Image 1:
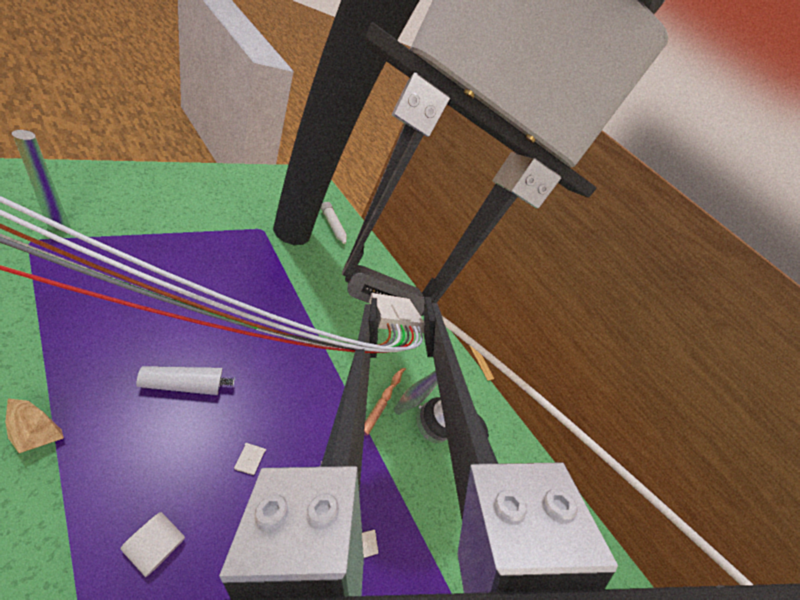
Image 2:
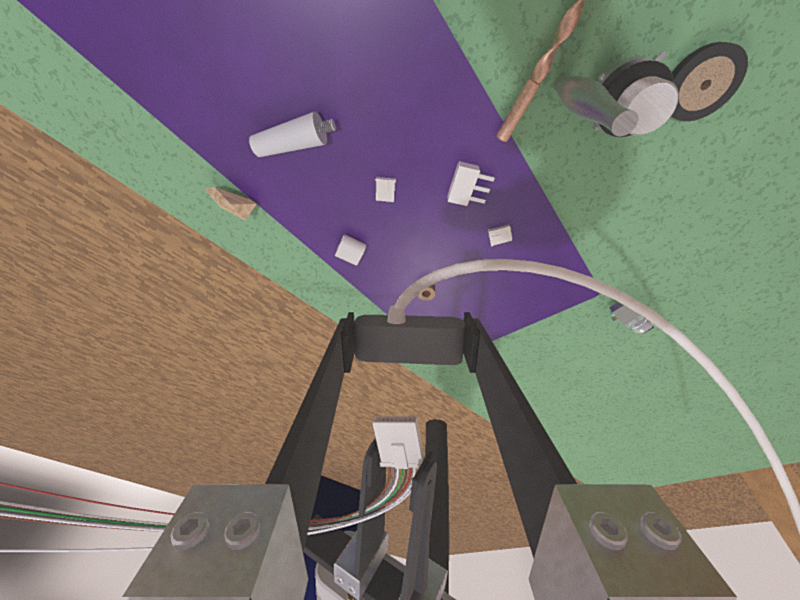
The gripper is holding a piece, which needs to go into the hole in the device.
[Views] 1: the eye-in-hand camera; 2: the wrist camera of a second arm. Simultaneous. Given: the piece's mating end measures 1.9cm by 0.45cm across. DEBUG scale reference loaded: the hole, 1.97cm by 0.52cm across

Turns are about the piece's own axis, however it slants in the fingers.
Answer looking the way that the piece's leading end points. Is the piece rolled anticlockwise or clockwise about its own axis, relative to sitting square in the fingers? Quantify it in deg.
clockwise, 17°

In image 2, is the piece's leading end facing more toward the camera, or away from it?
toward

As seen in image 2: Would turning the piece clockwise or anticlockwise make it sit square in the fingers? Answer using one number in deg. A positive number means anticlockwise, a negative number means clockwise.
-17
